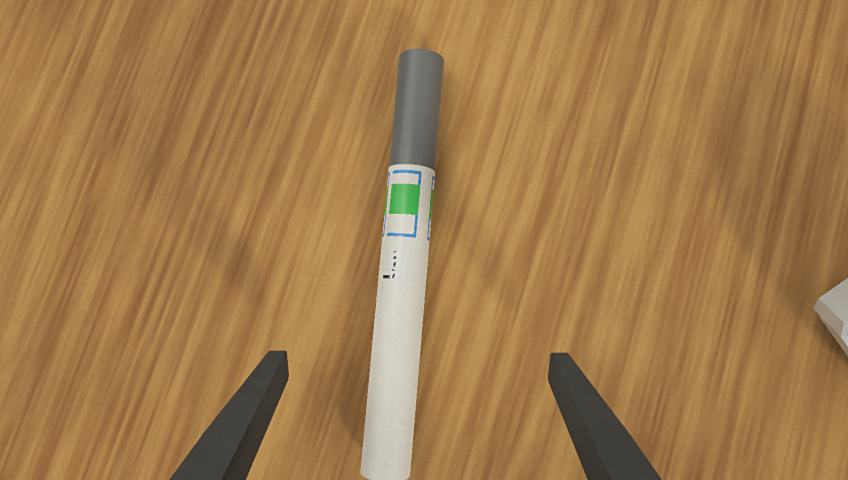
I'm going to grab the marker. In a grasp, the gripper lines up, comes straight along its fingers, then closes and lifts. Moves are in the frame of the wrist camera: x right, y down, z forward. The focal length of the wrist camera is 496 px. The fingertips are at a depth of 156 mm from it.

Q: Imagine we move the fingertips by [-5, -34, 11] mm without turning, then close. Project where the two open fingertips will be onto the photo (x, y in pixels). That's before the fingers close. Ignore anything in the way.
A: [282, 253] and [526, 255]

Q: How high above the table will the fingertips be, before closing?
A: 9 mm

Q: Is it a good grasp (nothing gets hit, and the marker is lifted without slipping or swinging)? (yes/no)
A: yes
